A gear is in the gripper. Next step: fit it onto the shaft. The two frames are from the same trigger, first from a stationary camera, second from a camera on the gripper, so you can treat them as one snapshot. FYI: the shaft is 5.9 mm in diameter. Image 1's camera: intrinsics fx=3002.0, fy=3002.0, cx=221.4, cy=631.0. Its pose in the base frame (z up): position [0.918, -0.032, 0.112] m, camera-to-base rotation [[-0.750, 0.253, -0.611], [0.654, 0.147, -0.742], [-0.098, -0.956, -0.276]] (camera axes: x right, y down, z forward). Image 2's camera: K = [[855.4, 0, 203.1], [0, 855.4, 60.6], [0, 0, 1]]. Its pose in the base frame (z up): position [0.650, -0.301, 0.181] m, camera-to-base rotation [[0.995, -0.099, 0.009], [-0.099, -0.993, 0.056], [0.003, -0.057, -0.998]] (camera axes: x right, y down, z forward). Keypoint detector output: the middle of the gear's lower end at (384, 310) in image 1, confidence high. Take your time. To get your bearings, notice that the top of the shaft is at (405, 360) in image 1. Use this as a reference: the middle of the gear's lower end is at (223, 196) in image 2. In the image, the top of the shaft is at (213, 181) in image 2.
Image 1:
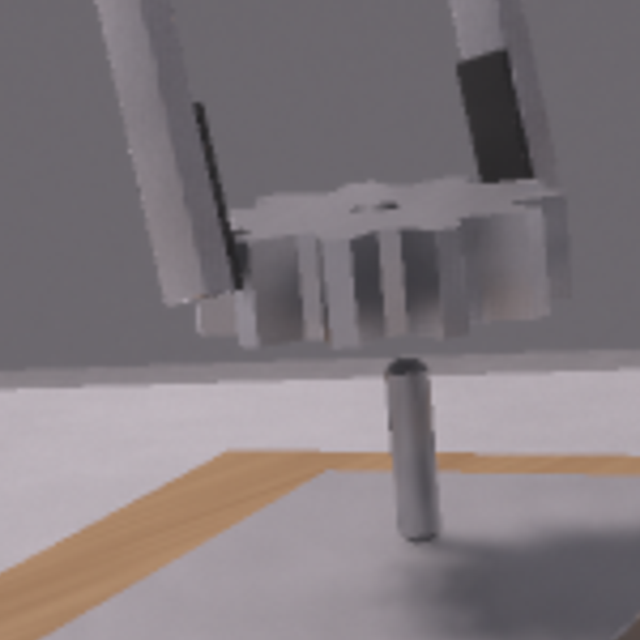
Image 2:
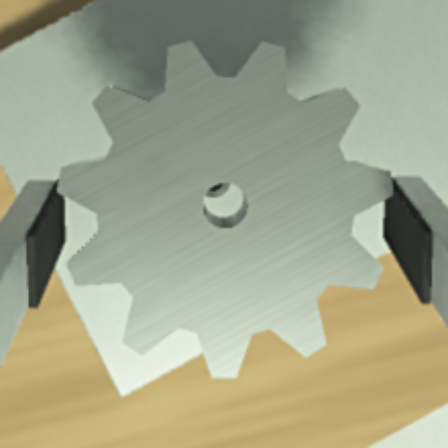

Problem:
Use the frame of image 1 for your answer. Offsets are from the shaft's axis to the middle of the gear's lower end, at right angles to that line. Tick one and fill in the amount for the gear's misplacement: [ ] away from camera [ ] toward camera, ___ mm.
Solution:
Away from camera, 0.6 mm
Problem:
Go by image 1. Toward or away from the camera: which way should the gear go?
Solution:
Toward the camera
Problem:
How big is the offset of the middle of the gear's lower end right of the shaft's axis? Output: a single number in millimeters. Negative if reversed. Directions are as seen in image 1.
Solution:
-2.3
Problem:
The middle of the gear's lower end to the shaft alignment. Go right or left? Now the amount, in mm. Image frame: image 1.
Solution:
2.3 mm right
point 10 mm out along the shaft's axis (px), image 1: (399, 285)
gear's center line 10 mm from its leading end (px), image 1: (377, 234)
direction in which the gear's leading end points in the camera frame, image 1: [0.10, 0.96, 0.28]
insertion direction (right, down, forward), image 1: [0.10, 0.96, 0.28]
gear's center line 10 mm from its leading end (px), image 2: (224, 203)
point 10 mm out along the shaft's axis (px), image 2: (214, 186)
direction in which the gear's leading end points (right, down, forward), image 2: [0.00, 0.06, 1.00]
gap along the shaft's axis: 6.8 mm
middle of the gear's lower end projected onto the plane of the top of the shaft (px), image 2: (221, 192)
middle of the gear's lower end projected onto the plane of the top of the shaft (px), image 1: (388, 361)
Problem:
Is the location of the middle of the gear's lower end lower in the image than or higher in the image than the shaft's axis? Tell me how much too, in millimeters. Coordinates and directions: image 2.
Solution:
1.9 mm lower
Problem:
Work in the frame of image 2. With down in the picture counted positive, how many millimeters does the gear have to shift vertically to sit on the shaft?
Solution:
-1.9 mm
